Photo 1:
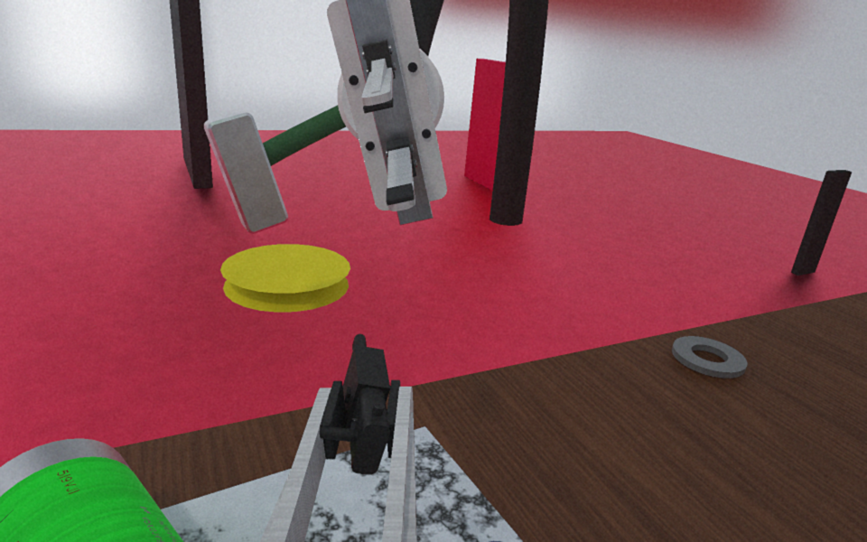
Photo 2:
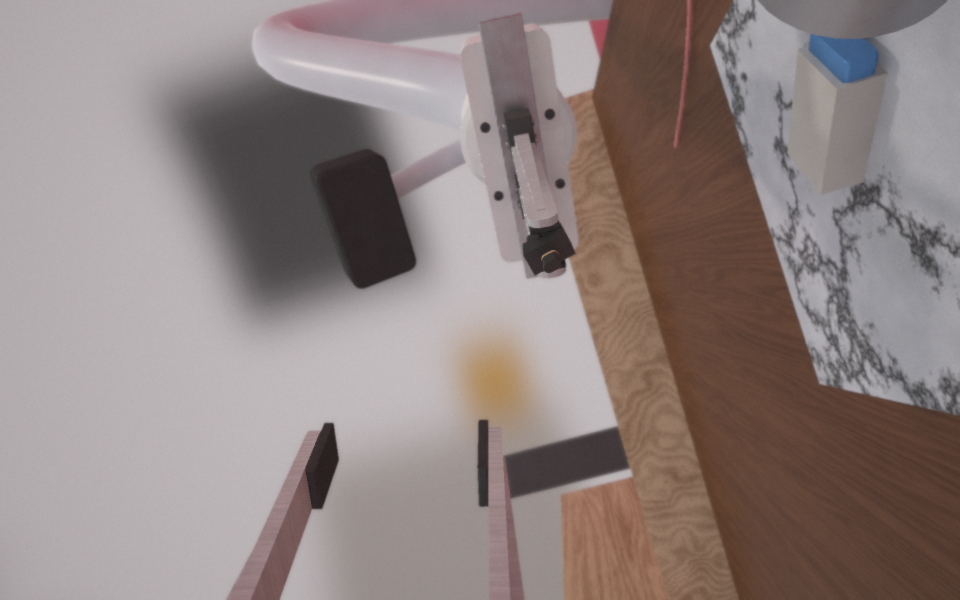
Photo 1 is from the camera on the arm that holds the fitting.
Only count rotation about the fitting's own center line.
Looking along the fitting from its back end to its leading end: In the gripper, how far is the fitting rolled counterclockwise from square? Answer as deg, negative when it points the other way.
-18.8
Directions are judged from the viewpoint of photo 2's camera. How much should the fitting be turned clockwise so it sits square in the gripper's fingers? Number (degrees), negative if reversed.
18.8
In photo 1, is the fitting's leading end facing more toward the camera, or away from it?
Away
